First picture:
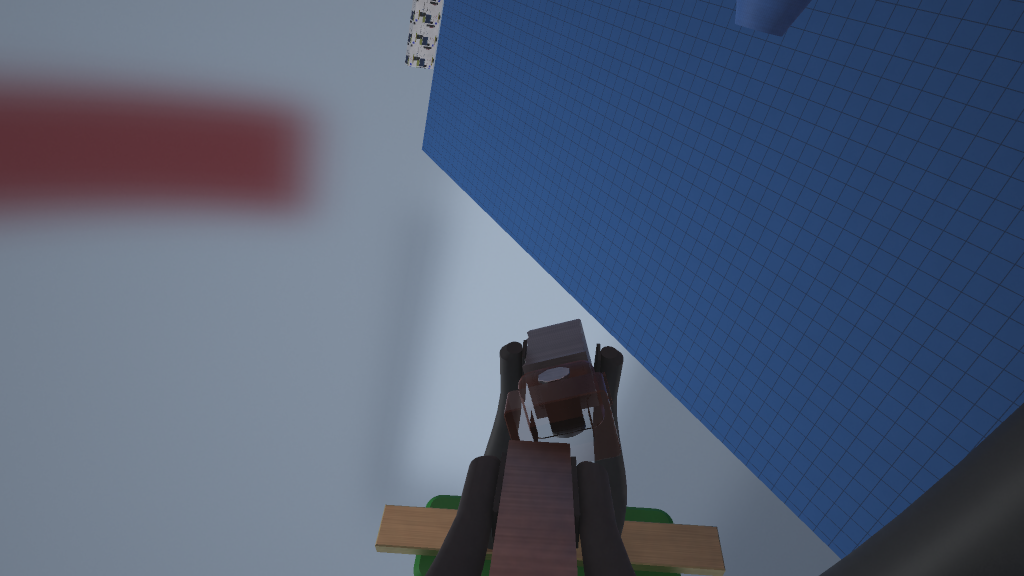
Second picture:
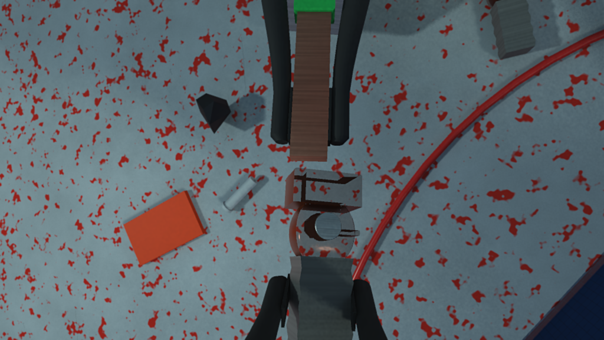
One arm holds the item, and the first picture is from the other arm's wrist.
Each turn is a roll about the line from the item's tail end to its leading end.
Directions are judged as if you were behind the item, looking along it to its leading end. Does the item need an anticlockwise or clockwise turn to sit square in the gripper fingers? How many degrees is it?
17° anticlockwise
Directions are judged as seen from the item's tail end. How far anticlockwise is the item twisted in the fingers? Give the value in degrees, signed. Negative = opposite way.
-17
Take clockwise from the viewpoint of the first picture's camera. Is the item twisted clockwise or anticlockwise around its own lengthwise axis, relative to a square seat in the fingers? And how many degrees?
17° anticlockwise
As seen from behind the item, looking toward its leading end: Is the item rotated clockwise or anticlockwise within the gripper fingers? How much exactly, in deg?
17° clockwise
